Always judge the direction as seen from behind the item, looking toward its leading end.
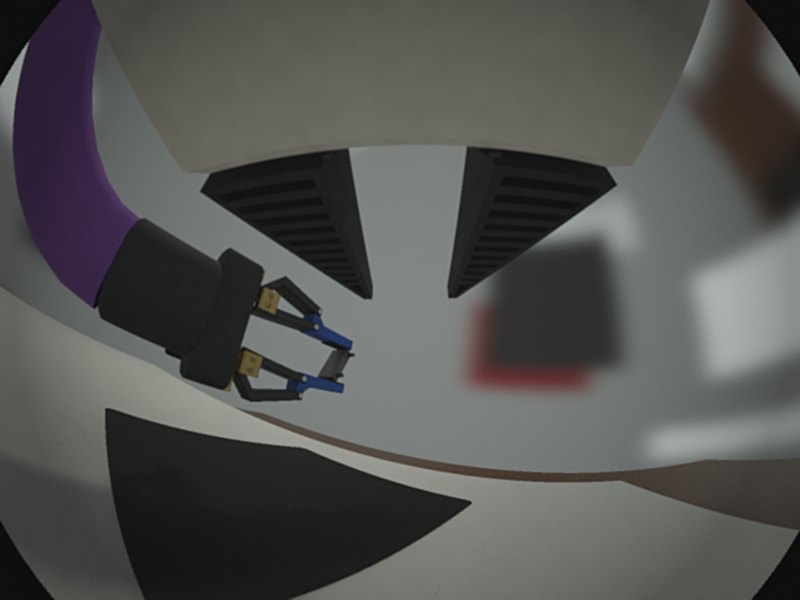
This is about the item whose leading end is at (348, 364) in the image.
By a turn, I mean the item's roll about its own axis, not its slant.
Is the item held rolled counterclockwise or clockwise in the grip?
Counterclockwise
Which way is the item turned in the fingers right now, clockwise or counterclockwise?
Counterclockwise
